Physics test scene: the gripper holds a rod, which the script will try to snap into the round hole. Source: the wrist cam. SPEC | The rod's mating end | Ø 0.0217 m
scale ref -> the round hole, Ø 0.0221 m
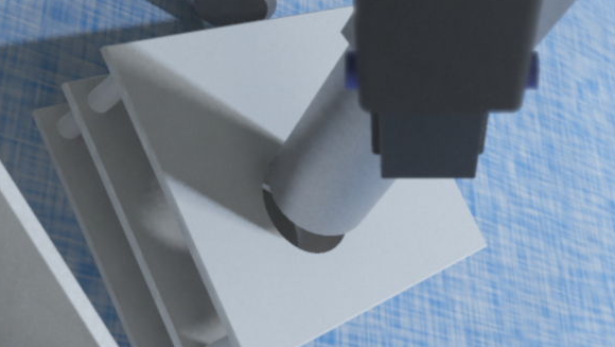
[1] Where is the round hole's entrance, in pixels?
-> [306, 201]
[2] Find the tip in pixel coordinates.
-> [315, 192]
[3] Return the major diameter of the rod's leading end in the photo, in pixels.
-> 87 px
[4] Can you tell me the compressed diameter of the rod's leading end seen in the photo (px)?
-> 68 px
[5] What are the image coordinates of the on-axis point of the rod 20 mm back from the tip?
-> [356, 138]
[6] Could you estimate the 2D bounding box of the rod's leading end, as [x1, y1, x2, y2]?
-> [274, 155, 355, 231]
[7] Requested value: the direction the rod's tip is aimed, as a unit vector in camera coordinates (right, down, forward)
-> [-0.43, 0.60, 0.68]
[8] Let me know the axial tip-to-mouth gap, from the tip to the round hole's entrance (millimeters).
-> 4 mm
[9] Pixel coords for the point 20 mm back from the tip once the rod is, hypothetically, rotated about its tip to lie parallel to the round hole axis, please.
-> [380, 153]
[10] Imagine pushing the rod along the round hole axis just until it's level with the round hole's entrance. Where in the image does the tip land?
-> [303, 200]
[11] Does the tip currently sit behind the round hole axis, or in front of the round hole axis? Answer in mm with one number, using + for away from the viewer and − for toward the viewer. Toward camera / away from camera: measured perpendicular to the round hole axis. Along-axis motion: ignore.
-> -1
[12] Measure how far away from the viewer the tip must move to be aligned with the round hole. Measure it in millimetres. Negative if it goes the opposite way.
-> 1
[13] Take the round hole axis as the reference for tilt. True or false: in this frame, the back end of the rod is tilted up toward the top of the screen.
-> True
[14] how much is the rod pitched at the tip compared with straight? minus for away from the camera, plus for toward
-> -9°
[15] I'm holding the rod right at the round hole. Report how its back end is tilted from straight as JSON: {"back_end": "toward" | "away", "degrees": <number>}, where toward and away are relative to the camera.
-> {"back_end": "toward", "degrees": 9}
